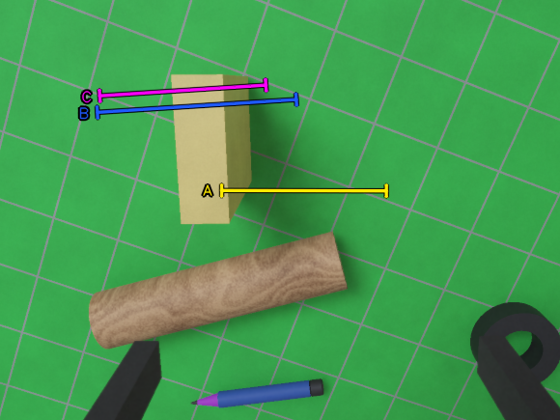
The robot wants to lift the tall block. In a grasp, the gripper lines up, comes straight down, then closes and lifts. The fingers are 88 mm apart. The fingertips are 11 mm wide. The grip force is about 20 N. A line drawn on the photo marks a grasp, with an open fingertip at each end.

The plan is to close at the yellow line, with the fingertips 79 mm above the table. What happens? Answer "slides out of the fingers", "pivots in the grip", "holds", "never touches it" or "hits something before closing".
hits something before closing
